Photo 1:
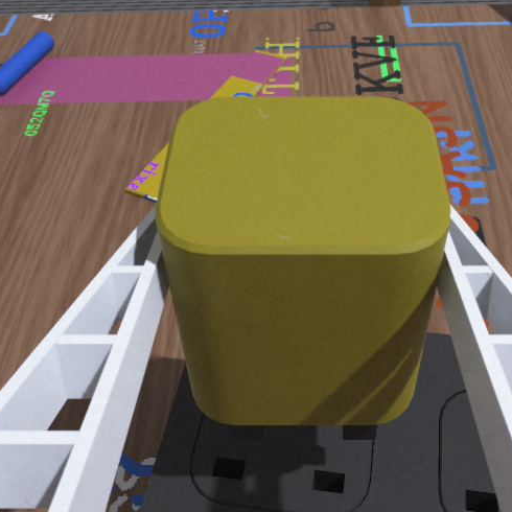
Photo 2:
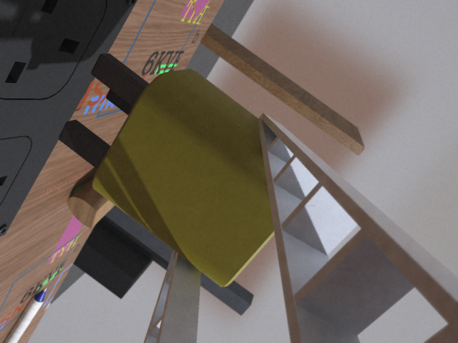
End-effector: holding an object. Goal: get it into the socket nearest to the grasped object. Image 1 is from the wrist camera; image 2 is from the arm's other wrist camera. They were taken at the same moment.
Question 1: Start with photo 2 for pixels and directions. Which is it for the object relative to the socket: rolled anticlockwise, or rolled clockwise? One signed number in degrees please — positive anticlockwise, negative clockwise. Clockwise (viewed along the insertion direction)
+8.4

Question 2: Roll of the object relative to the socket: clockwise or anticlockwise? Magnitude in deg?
Anticlockwise, 8.4°

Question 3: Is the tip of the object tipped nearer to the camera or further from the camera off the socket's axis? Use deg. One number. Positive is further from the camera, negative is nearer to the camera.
-0.4

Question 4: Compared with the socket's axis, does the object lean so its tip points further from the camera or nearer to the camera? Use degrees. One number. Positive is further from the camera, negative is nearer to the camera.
-0.4

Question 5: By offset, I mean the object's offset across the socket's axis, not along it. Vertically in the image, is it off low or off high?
Low

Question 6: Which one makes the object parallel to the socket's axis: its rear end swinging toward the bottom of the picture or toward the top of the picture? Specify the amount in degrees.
Up, 1.4°

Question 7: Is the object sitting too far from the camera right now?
Yes

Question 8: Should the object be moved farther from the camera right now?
No
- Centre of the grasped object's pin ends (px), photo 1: [303, 388]
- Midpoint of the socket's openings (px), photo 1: [285, 434]
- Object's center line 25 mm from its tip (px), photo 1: [303, 317]
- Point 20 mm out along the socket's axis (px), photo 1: [281, 387]
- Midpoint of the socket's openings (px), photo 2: [54, 42]
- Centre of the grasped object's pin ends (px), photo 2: [101, 93]
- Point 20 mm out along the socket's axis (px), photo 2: [109, 82]
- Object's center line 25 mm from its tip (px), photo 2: [168, 144]
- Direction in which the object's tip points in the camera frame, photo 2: [-0.79, -0.61, 0.02]
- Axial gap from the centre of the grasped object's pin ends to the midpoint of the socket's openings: 19.0 mm
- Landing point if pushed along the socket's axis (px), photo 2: [49, 56]
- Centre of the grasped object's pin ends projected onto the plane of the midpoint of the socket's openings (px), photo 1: [305, 432]
